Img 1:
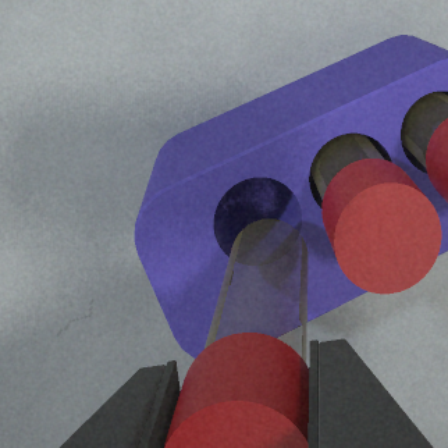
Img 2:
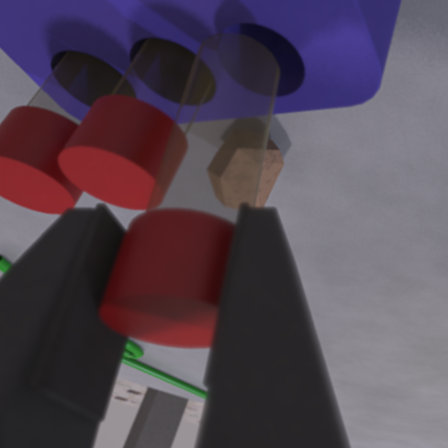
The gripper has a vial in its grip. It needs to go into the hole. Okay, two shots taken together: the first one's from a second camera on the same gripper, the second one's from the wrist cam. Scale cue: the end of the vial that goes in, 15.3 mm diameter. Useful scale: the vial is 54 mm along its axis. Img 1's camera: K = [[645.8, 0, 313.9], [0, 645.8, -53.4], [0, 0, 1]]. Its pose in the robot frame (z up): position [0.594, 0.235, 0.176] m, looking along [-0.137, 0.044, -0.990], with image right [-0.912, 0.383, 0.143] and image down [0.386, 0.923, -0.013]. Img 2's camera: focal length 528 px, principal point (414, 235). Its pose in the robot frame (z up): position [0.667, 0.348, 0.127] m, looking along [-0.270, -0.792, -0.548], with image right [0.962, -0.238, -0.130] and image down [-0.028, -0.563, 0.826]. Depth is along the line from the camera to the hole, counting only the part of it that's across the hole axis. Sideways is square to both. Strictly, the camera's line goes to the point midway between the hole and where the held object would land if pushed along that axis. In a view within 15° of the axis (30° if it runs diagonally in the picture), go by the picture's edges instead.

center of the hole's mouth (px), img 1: (258, 221)
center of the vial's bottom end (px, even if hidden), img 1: (269, 255)
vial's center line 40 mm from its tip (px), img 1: (249, 394)
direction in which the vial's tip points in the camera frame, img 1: [0.00, 0.00, 1.00]
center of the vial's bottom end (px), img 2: (239, 63)
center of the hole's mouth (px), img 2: (261, 62)
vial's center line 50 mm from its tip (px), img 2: (181, 296)
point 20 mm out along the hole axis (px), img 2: (230, 131)
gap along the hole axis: 6 mm
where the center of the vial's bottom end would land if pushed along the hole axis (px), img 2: (249, 43)
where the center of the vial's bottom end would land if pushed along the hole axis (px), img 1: (267, 241)

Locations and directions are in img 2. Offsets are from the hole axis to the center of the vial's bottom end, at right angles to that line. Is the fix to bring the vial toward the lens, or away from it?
Away from the lens, 3 mm.

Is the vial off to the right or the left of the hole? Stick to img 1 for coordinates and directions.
It's off to the right.

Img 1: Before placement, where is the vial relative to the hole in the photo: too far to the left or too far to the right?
It's too far to the right.
